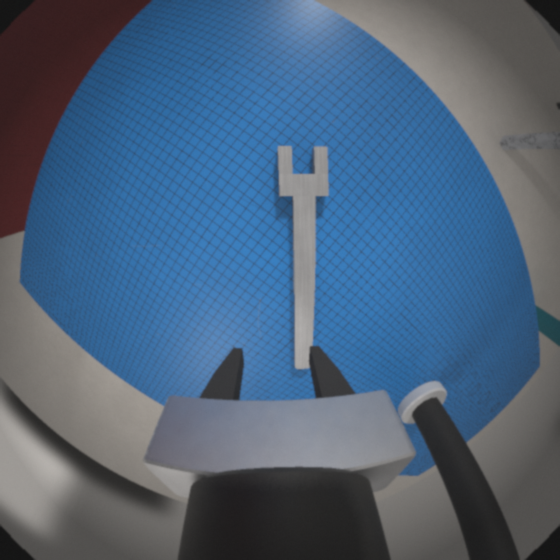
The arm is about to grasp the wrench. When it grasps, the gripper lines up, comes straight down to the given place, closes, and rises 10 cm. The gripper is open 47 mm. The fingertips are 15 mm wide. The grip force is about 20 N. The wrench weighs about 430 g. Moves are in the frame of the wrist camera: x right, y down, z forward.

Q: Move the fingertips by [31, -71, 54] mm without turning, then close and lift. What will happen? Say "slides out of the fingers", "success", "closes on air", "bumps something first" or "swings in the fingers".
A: success

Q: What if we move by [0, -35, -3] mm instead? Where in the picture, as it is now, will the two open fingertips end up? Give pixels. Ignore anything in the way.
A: [241, 307] and [310, 305]

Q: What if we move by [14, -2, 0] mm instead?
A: [262, 352] and [328, 350]

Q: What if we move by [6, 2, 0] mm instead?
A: [251, 358] and [316, 356]

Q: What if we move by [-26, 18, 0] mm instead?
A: [210, 375] and [272, 376]

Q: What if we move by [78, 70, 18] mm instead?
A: [337, 419] and [385, 411]

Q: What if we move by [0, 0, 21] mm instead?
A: [247, 347] and [306, 345]

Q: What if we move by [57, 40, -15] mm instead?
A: [323, 413] and [383, 404]

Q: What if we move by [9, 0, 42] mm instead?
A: [260, 340] and [312, 338]
